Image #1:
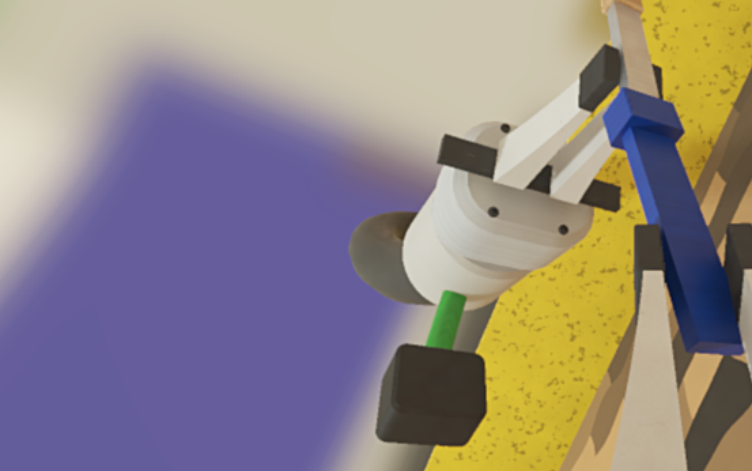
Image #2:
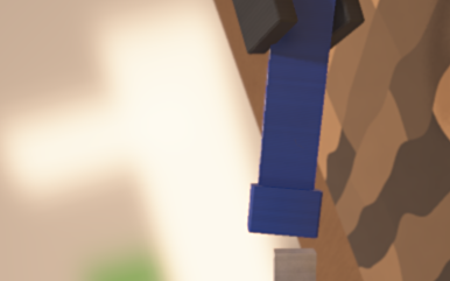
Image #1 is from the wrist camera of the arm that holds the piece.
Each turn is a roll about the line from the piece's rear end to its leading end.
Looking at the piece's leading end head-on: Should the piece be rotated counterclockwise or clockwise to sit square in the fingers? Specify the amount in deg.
clockwise, 31 deg
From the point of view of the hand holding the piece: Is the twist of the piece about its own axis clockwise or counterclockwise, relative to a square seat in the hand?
clockwise
